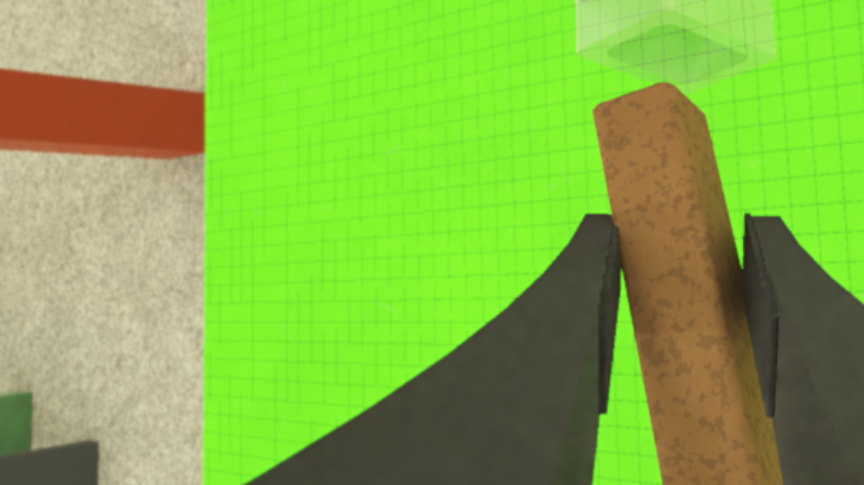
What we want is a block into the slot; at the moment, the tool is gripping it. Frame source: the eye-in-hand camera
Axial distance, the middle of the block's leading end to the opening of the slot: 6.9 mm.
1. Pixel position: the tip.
[650, 110]

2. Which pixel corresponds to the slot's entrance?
[677, 55]

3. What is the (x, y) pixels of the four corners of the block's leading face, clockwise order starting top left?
[591, 105], [666, 79], [704, 114], [635, 137]

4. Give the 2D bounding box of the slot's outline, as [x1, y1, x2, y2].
[599, 21, 753, 85]

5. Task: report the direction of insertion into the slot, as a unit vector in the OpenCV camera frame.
[-0.04, -0.94, 0.33]

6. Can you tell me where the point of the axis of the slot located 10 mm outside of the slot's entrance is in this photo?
[681, 118]

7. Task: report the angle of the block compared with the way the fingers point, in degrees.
56°

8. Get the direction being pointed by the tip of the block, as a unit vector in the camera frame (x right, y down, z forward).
[-0.19, -0.92, 0.35]

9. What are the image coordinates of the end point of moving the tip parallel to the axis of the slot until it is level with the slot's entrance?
[648, 68]

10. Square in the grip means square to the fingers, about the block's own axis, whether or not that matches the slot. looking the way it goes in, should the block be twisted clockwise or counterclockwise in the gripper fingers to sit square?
clockwise

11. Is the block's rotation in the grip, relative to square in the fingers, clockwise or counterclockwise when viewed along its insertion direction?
Counterclockwise

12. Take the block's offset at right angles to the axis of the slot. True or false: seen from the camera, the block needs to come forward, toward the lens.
True

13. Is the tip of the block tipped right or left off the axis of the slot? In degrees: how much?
left, 9°

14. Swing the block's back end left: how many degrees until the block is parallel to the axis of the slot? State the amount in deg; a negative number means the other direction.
9

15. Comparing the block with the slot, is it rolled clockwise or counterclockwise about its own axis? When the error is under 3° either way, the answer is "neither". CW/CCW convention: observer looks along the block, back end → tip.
clockwise

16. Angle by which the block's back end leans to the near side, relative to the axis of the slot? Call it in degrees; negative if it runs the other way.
1

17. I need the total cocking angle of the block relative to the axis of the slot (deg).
9°
